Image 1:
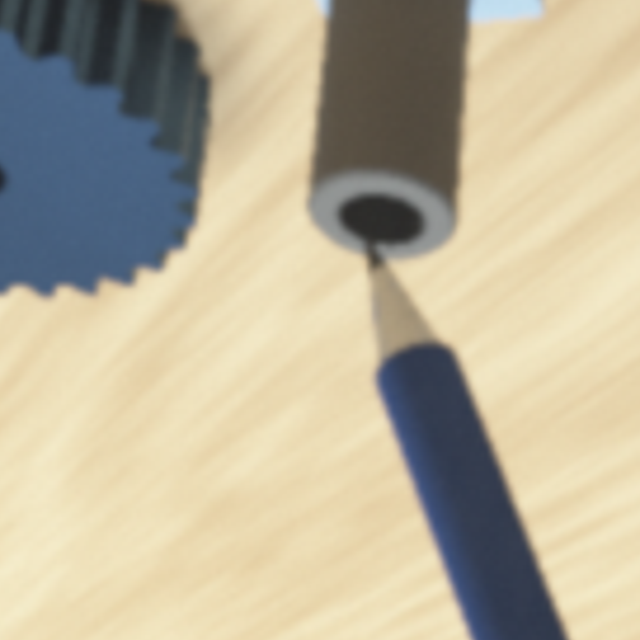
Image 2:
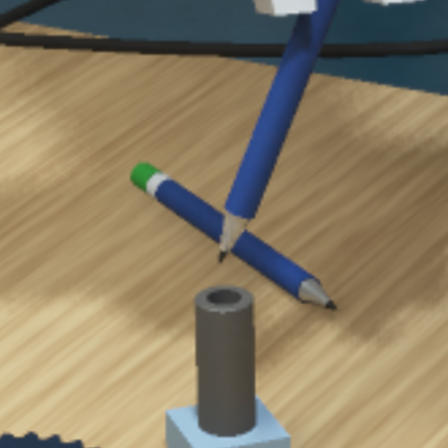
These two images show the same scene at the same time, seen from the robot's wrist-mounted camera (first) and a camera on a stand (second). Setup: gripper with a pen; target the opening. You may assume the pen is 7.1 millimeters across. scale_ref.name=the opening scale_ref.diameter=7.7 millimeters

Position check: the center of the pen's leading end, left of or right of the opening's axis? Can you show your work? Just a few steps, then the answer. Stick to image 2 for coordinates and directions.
Leading end at (219, 262), opening at (224, 297)
Gap along the axis ≈ 6.1 mm
Pushed straight in, it lands at (220, 287)
Its miss has a component of 3.7 px left
Scale that way ≈ 4.59 px/mm
Offset = 3.7 / 4.59 = 0.8 mm
So: left
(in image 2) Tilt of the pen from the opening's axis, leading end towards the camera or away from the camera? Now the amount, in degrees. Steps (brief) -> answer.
If it were straight, the pen would be seen about 65° from end-on
It's seen about 70° from end-on
Its rear end leans 70 - 65 = 5° away from the camera, so its leading end points towards the camera
So: towards, 5°
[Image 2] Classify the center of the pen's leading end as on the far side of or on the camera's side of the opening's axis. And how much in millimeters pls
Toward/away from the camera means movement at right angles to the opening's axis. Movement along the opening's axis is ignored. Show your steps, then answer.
Image 2: leading end at (219, 262), opening at (224, 297)
Image 1: leading end at (368, 244), opening at (382, 220)
Let g be the gap along the axis, d the offset away from image 2's camera, and s the offset to the right in image 2
s ≈ -0.8 mm
In image 2 it looks 7.6 mm out along the axis: 0.9 g + 0.43 d = 7.6
In image 1 it looks 2.1 mm out along the axis: 0.82 g - 0.57 d - 0.01 s = 2.1
Solving: g = 6.0 mm, d = 5.0 mm
So: far side, 5.0 mm
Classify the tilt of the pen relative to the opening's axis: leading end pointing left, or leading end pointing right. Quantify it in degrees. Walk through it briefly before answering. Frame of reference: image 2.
Leading end at (219, 262)
50 mm back along its center line: (300, 55)
If it were straight, that would be at (214, 48)
The difference has a component of 86.2 px right
At about 4.73 px/mm, that's 86.2 / 4.73 = 18.2 mm
Its rear end leans asin(18.2 / 50) = 21° that way, so its leading end points left
So: left, 21°
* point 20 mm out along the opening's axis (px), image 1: (365, 423)
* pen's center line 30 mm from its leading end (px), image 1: (487, 554)
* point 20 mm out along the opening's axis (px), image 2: (222, 213)
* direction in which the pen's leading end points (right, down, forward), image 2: [-0.31, 0.88, 0.35]
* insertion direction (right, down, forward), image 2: [0.07, 0.91, 0.40]
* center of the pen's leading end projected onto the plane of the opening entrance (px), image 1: (374, 183)
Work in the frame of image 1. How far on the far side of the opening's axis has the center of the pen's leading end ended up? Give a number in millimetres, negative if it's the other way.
-4.9
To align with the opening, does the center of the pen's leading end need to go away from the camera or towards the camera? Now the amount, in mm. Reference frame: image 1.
away, 4.9 mm
